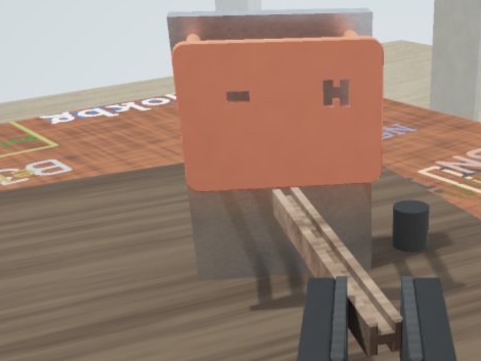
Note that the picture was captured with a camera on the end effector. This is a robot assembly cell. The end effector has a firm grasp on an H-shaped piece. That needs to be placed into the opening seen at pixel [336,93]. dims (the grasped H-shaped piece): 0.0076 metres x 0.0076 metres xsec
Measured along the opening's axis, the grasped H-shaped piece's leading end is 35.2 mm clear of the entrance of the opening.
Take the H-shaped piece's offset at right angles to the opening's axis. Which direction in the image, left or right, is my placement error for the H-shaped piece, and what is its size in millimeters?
Left, 26 mm

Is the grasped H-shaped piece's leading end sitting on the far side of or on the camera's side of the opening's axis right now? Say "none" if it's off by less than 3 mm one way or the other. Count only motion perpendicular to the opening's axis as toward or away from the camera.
Far side

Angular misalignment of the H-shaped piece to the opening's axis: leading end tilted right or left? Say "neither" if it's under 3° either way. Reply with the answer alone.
Left

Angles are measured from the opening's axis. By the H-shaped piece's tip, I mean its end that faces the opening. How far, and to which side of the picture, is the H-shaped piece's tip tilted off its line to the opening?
9° to the left

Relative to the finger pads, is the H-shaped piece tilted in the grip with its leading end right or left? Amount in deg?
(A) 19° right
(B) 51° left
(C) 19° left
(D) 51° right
C
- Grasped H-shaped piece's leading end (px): [285, 200]
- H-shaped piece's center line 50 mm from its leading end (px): [335, 269]
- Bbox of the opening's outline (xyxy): [322, 79, 349, 107]
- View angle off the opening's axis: 15°
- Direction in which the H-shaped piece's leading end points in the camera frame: [-0.32, -0.47, 0.82]
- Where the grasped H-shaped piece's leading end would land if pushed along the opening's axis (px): [277, 163]
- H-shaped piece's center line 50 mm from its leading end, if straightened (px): [300, 273]
